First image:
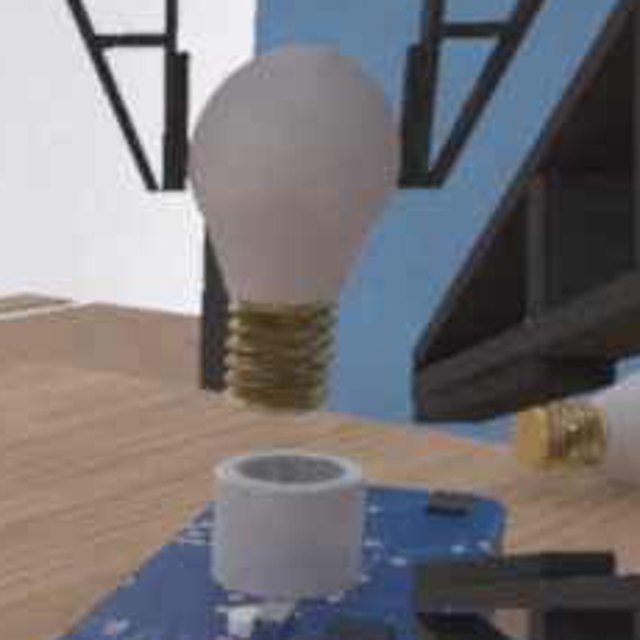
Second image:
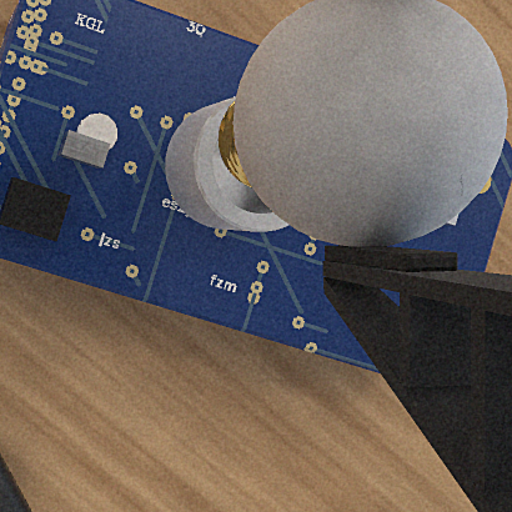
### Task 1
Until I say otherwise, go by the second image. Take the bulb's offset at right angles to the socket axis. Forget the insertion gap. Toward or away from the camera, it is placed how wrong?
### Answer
Too much toward the camera
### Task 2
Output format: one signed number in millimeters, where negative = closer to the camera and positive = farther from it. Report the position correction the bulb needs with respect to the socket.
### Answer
3.0
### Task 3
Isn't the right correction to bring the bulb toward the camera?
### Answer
No
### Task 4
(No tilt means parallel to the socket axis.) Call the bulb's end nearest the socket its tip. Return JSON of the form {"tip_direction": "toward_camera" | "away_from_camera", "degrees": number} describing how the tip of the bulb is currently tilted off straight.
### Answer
{"tip_direction": "away_from_camera", "degrees": 5}
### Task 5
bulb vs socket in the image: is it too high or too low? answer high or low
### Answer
high
